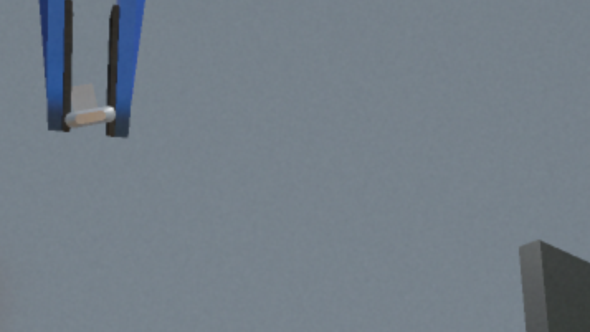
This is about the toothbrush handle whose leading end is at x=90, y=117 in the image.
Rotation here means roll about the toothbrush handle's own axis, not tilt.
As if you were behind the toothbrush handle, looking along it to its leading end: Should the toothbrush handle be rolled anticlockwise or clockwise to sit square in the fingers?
anticlockwise
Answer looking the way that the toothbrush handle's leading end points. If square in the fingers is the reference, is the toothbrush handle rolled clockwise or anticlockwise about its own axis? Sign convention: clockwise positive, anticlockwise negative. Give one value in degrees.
15
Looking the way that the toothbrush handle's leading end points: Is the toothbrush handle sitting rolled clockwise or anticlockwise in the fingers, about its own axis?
clockwise
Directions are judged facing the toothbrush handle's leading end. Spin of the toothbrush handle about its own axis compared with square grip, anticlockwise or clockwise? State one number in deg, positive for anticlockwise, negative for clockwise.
15
